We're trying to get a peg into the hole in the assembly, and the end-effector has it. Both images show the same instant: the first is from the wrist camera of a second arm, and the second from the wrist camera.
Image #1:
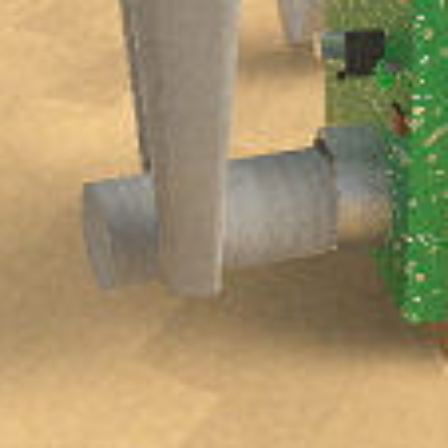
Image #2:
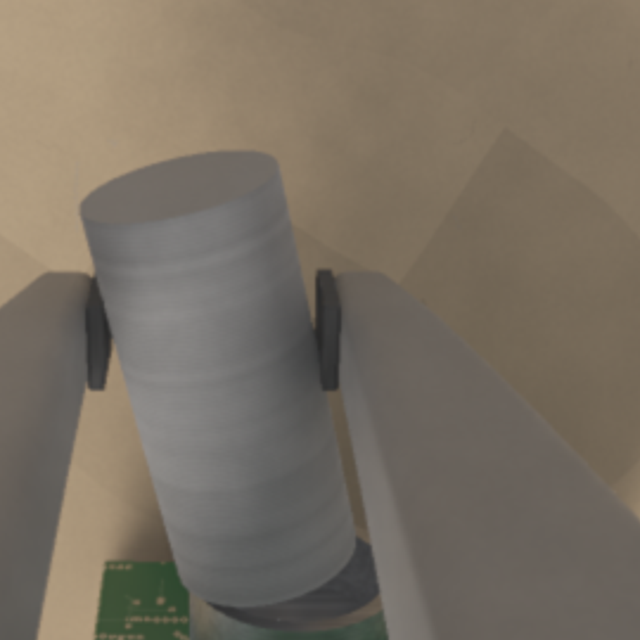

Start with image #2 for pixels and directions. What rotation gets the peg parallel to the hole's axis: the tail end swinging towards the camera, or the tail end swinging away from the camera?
Away
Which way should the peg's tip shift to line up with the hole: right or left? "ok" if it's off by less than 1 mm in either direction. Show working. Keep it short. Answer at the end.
Tip at (266, 551), hole at (296, 569)
Gap along the axis ≈ 2.9 mm
Pushed straight in, it lands at (266, 568)
Its miss has a component of 30.0 px left
Scale that way ≈ 6.97 px/mm
Offset = 30.0 / 6.97 = 4.3 mm
So: Right
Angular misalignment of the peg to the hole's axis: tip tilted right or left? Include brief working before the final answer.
Tip at (266, 551)
50 mm back along its center line: (188, 228)
If it were straight, that would be at (273, 217)
The difference has a component of 84.0 px left
At about 7.85 px/mm, that's 84.0 / 7.85 = 10.7 mm
Its tail end leans asin(10.7 / 50) = 12° that way, so its tip points right
So: Right
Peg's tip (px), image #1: (316, 199)
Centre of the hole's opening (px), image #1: (324, 190)
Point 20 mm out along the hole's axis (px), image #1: (244, 197)
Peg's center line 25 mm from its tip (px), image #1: (220, 215)
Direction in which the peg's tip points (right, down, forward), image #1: [0.95, -0.14, 0.28]
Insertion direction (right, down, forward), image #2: [0.00, 0.95, 0.30]
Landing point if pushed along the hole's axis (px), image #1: (328, 198)
